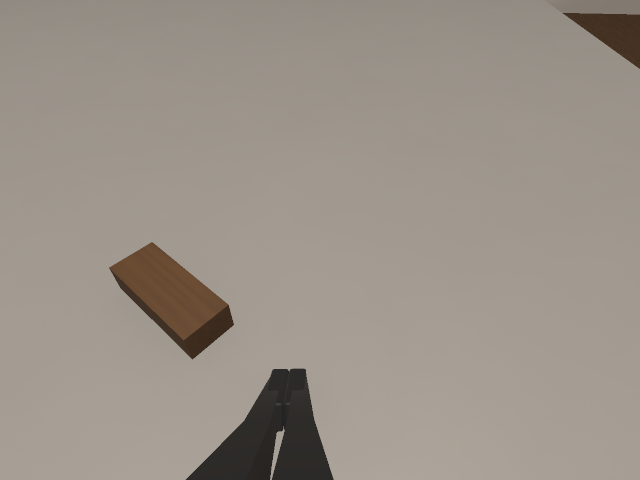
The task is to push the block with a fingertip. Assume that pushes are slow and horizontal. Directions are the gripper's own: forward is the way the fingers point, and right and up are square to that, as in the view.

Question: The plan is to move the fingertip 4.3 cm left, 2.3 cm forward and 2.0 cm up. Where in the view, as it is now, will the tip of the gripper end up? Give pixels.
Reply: (193, 313)

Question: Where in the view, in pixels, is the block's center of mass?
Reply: (170, 295)

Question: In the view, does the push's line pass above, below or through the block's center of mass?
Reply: Through it

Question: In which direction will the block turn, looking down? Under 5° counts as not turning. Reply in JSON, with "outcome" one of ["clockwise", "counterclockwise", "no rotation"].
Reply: {"outcome": "no rotation"}
